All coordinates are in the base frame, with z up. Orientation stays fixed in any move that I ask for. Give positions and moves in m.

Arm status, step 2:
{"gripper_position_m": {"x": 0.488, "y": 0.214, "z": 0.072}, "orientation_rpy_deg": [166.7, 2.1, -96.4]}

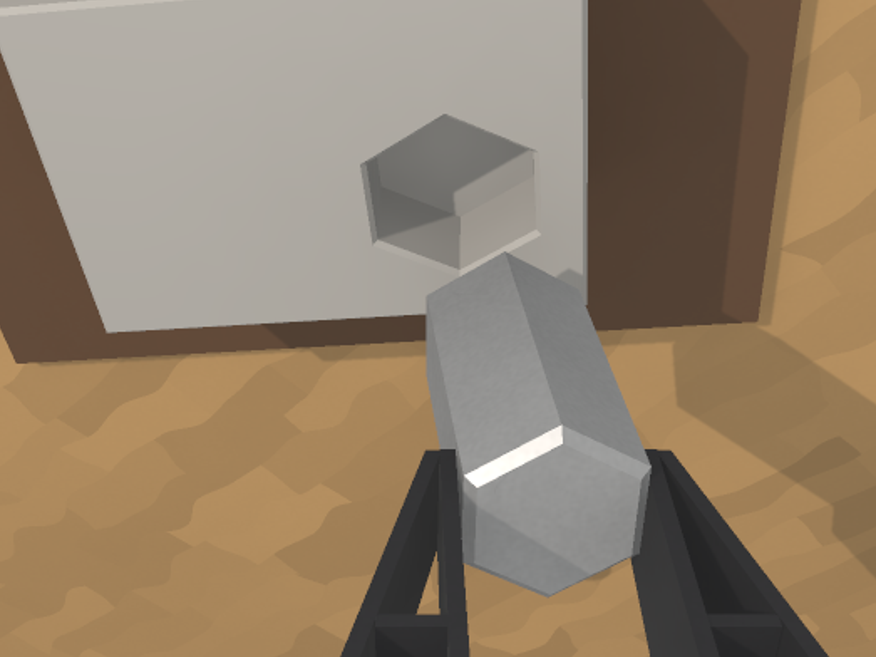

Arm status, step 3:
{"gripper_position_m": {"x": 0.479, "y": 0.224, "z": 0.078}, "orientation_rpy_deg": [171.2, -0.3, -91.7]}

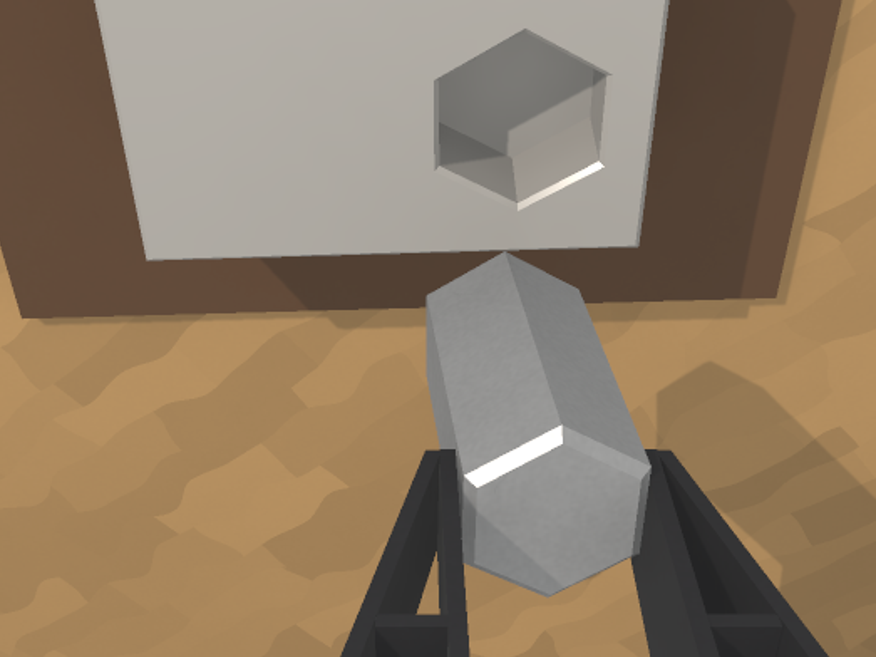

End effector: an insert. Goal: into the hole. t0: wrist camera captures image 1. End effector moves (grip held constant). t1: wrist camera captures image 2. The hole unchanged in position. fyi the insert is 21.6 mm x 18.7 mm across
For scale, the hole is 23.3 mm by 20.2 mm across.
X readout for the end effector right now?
0.479 m
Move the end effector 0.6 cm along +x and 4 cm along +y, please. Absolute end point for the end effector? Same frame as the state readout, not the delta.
{"x": 0.485, "y": 0.264, "z": 0.078}
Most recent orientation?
[171.2, -0.3, -91.7]
